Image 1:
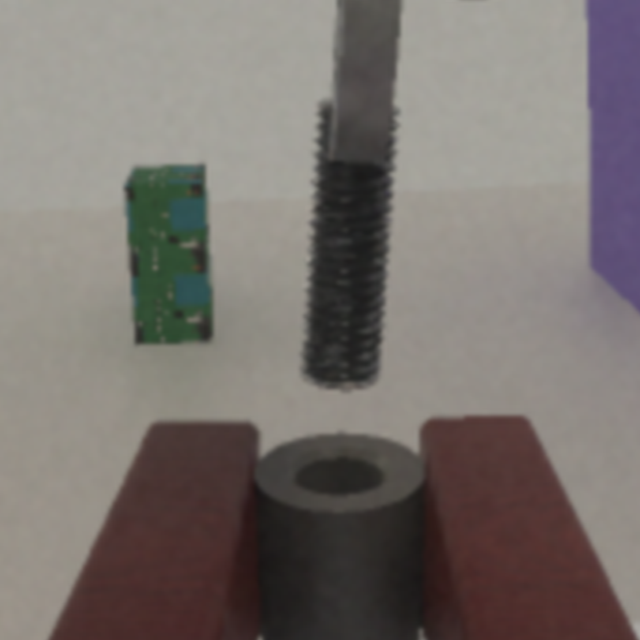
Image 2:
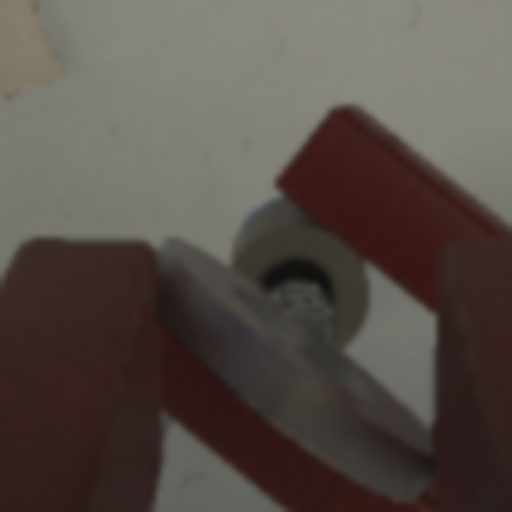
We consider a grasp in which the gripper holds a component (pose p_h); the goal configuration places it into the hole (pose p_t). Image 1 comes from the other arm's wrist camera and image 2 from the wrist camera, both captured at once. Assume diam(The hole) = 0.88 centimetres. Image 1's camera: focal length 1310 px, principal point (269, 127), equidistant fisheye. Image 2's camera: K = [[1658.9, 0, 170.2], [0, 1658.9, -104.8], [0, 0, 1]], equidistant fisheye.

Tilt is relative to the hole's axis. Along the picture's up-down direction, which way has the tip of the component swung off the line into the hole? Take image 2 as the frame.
Downward

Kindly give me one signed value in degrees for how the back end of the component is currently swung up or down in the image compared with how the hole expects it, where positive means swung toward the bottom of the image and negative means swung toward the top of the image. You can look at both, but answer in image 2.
-6.5°

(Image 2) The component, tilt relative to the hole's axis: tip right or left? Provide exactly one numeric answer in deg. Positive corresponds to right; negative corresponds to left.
0.6

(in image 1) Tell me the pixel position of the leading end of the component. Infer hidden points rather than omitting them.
(339, 377)

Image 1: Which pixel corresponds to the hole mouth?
(339, 470)

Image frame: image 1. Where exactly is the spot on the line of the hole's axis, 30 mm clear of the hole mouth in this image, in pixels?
(335, 176)

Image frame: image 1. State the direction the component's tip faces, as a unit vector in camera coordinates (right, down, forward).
[-0.06, 0.99, 0.14]

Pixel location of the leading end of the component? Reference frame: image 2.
(296, 317)

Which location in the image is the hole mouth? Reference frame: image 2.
(296, 296)

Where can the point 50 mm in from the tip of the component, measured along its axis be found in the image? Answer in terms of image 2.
(289, 393)

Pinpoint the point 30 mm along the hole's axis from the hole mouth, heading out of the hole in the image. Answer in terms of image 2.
(296, 365)

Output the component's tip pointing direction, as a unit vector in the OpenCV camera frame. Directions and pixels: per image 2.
[0.09, 0.13, 0.99]

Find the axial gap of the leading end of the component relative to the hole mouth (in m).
0.0101 m

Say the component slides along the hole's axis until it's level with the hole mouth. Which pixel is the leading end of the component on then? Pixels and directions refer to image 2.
(296, 296)

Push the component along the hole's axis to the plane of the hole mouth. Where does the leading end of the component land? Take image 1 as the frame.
(340, 470)
